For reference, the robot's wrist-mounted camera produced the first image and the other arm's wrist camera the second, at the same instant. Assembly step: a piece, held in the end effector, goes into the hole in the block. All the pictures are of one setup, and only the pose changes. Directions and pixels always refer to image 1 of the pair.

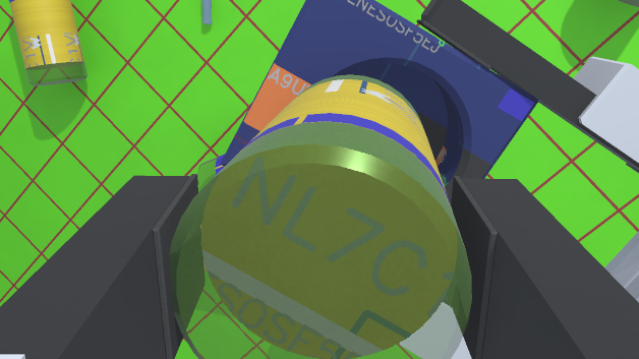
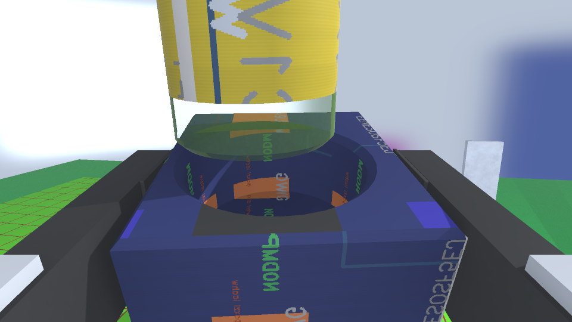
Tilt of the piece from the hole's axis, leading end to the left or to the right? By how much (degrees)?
5° right
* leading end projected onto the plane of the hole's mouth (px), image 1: [349, 147]

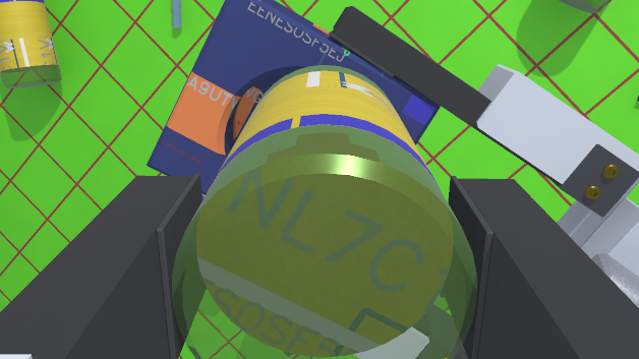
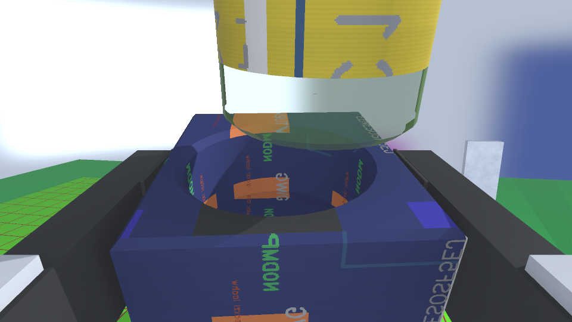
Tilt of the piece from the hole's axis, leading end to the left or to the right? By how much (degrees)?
0°
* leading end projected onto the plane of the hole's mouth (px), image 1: [324, 128]
